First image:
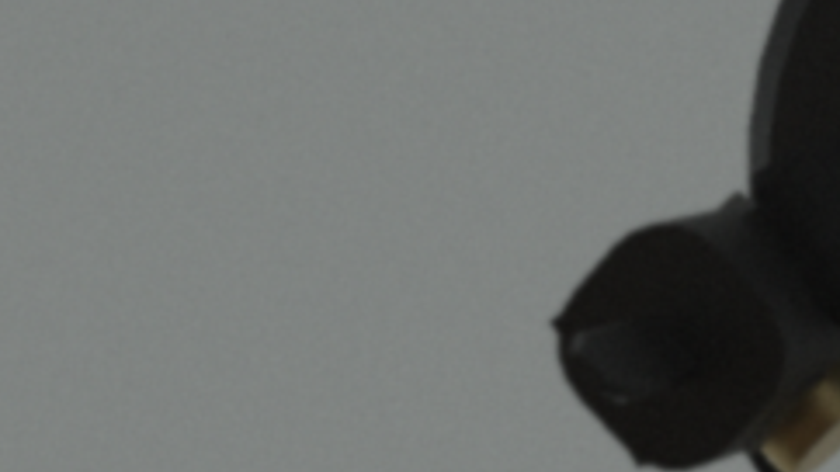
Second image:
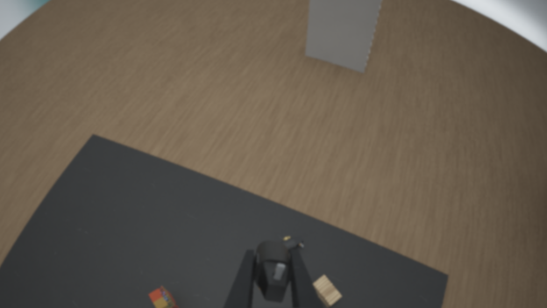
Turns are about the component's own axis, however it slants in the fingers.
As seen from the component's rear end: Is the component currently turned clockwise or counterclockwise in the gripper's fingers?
Clockwise
